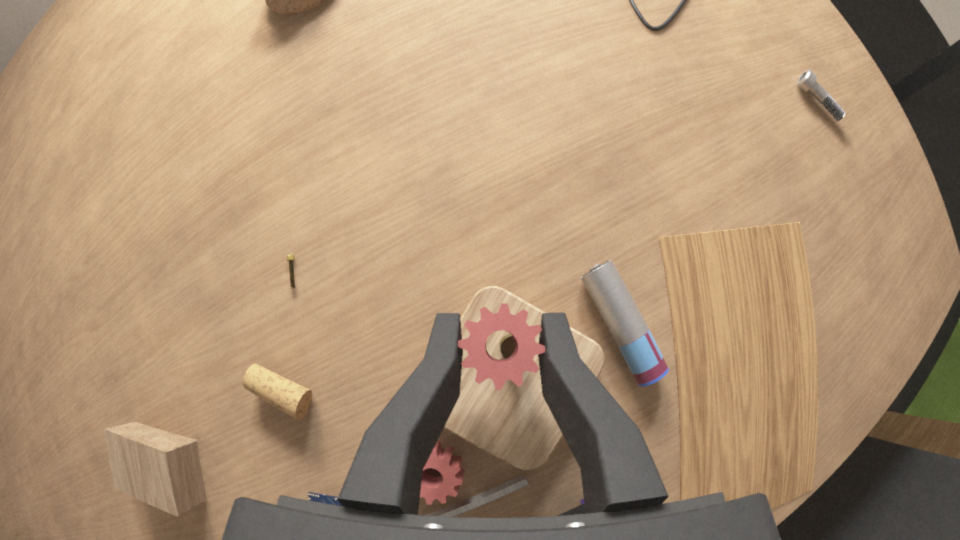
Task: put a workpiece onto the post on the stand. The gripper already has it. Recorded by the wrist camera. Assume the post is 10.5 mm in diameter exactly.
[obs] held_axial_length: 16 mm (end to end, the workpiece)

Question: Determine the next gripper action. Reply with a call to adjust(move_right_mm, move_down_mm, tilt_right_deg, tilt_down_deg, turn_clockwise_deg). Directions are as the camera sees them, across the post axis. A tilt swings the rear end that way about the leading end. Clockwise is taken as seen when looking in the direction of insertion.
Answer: adjust(5.1, 1.9, 0, 2, 0)
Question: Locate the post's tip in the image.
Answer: [513, 348]
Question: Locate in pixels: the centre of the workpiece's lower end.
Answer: [500, 345]
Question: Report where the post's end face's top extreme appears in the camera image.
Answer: [513, 335]
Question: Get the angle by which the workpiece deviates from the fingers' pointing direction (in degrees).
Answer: 44 deg
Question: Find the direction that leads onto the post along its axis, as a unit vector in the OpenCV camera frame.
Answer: [0.03, 0.12, 0.99]
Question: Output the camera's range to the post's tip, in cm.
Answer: 16.0 cm
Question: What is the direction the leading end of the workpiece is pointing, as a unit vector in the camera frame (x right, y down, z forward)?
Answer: [0.03, 0.15, 0.99]
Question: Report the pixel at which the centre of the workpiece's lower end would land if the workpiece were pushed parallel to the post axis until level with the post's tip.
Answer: [500, 344]
